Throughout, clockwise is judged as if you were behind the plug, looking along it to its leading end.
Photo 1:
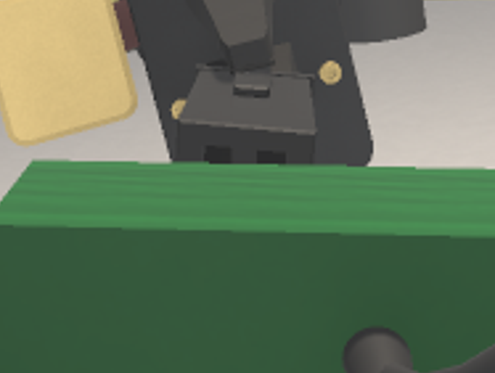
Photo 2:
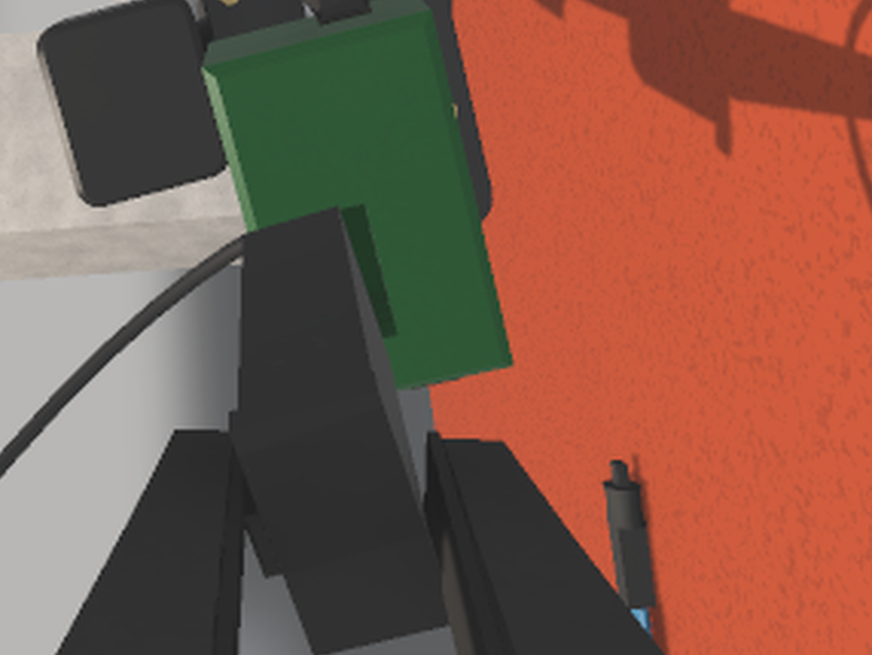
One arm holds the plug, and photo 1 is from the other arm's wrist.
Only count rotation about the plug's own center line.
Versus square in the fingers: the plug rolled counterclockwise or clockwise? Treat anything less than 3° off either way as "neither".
counterclockwise

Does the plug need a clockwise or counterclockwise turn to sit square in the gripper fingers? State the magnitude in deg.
18° clockwise
